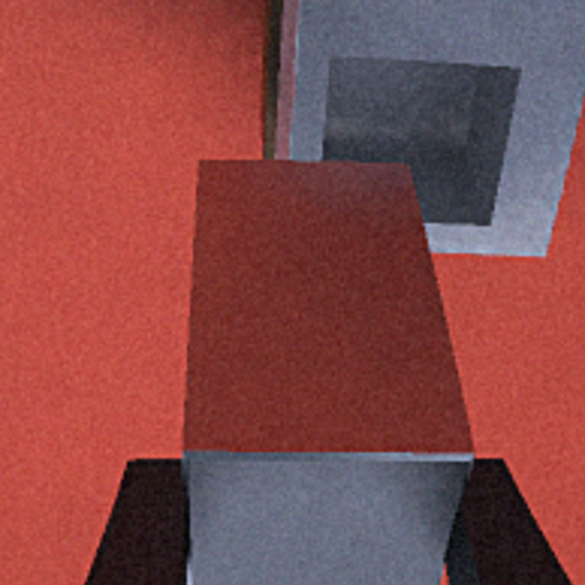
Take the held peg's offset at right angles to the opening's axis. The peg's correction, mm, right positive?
20.9 mm

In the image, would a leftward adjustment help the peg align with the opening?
No

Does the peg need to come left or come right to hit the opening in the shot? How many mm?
Right, 20.9 mm
